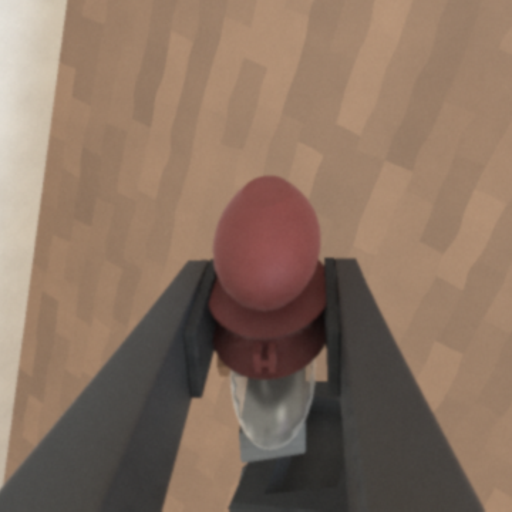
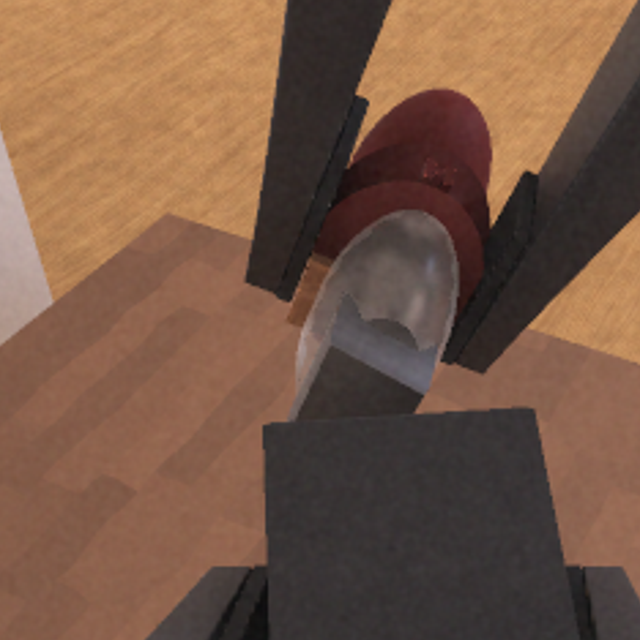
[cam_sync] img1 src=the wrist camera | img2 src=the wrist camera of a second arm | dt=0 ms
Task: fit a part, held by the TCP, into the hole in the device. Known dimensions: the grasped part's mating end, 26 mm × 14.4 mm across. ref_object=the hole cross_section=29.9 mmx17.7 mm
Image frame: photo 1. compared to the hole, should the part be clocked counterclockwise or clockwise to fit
clockwise
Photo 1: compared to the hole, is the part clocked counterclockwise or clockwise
counterclockwise
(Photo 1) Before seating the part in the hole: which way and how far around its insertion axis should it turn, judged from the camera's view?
clockwise 18.0°
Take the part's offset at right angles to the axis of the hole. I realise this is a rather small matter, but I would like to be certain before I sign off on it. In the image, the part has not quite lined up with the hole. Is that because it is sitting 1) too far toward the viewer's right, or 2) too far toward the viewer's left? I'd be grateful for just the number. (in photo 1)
2
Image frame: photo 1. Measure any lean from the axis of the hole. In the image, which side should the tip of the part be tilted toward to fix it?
Right
